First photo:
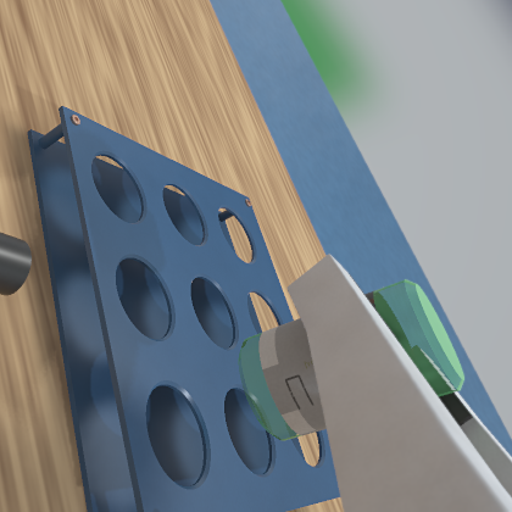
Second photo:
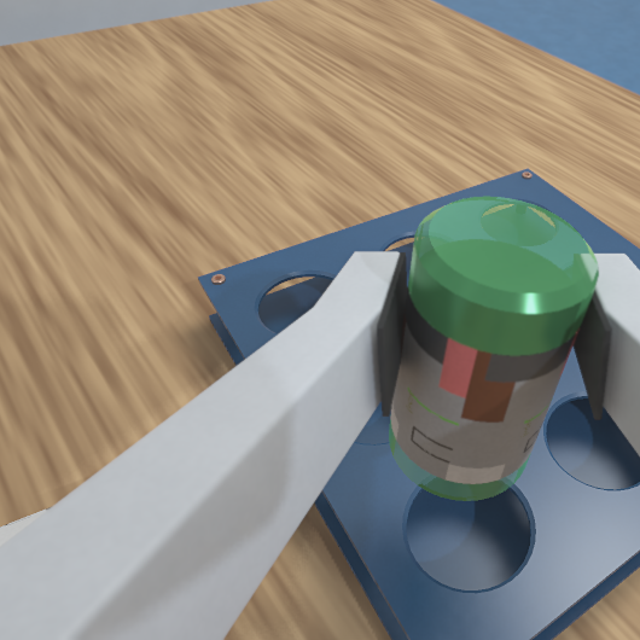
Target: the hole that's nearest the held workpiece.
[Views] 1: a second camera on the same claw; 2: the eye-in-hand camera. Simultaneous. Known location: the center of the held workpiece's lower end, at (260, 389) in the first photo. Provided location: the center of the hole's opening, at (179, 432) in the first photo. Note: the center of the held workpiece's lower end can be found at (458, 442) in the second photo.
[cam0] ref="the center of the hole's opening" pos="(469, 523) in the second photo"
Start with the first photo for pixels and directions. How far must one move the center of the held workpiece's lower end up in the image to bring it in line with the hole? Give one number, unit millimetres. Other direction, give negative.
-4
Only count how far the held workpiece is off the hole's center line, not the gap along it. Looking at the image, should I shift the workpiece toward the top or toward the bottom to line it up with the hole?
Shift it toward the bottom of the image.
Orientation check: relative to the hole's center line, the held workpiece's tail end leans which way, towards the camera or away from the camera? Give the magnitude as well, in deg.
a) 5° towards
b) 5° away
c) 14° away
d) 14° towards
b
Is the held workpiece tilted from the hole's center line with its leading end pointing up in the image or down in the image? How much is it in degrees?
1° up
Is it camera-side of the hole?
Yes.
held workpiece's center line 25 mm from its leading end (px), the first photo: (340, 363)
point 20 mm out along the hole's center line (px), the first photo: (230, 414)
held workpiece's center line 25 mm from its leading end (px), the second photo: (479, 361)
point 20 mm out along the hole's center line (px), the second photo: (476, 481)
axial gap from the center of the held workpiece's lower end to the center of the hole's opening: 35 mm
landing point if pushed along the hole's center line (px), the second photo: (448, 522)
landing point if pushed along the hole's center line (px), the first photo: (169, 422)
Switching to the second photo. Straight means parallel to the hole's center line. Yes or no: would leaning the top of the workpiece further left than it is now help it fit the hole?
yes
